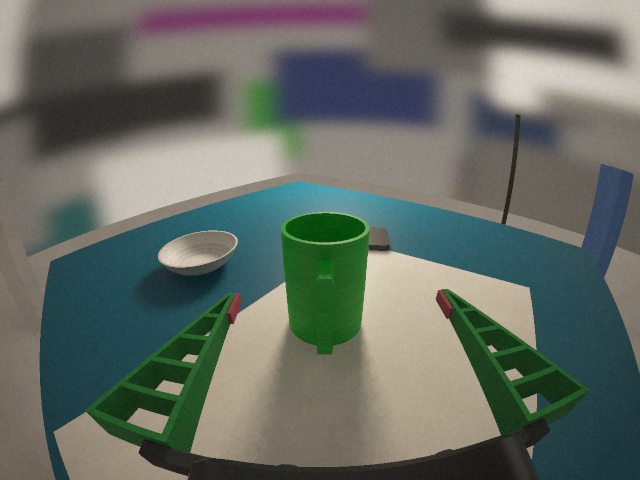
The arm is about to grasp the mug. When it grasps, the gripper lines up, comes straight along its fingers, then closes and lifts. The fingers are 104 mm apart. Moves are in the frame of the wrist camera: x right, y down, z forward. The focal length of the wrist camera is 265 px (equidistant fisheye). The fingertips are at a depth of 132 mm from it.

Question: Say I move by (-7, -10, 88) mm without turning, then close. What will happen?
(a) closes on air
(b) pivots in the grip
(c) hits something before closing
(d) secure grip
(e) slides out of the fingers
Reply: d
